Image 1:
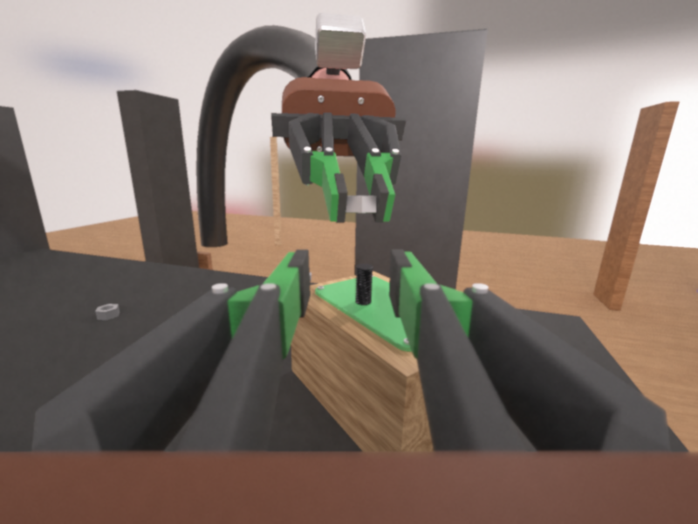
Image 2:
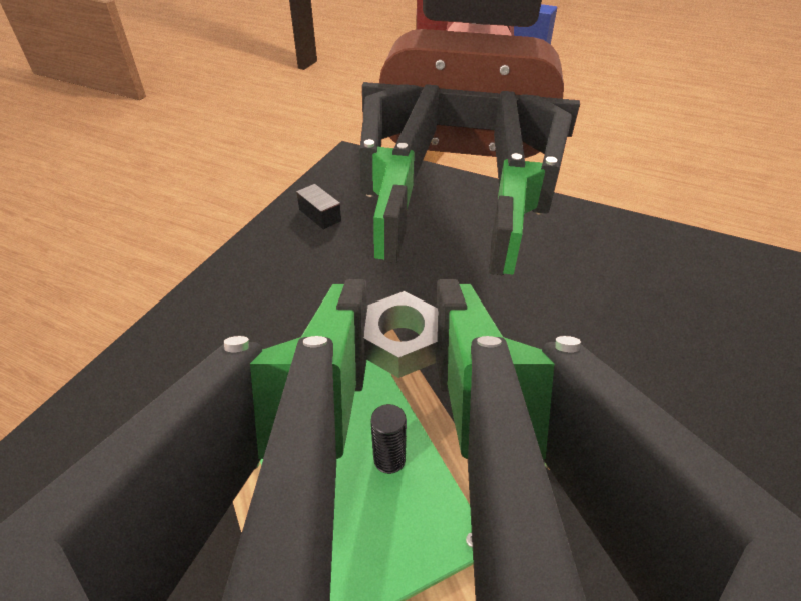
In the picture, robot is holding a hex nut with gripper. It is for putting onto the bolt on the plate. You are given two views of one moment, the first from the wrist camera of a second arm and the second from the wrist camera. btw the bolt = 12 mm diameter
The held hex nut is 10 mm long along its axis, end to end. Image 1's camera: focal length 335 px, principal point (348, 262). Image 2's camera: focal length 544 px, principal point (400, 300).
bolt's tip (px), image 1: (364, 266)
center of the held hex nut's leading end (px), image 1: (359, 211)
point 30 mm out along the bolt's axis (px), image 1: (365, 222)
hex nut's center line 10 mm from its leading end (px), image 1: (359, 196)
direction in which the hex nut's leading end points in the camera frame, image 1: [-0.01, 0.98, 0.21]
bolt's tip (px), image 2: (388, 417)
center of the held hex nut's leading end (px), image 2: (401, 344)
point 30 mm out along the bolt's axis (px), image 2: (386, 359)
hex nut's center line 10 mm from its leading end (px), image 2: (401, 323)
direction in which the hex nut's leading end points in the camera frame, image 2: [0.00, 0.65, 0.76]
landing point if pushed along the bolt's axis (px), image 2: (401, 418)
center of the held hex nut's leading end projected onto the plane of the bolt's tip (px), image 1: (358, 266)
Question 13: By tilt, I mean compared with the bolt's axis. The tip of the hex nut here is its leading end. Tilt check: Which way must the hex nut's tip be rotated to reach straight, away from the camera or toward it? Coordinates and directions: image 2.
The tip must be rotated 5° toward the camera.
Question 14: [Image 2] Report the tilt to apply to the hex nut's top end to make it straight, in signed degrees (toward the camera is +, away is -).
-5°
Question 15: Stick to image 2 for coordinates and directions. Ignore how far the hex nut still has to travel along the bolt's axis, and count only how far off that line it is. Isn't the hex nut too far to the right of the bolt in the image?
Yes
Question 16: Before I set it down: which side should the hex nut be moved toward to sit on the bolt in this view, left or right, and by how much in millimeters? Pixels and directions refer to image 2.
Left, 4.3 millimeters
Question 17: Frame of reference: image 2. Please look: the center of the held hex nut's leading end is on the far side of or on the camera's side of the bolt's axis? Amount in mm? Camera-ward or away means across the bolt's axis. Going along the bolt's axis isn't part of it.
camera's side, 0.4 mm
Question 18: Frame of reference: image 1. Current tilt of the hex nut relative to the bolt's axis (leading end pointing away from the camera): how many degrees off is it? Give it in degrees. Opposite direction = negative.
-5
